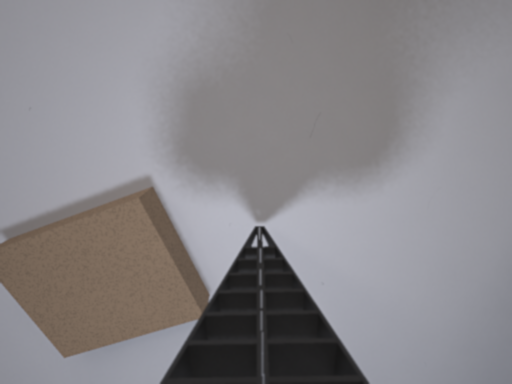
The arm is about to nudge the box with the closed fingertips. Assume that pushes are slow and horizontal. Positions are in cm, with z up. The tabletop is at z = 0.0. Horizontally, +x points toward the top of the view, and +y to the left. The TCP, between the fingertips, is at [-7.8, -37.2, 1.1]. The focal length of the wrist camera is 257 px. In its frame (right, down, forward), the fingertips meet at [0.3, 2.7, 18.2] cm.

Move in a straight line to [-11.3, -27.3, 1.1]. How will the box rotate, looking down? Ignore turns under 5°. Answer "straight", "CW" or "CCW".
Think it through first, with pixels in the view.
The push goes from [259, 229] to [128, 271].
In the view, it goes mostly left.
The center of mass is at [105, 277].
The push's line passes through the center of mass.
Pushing left, through the center of mass, slides it with almost no turn.
Answer: straight
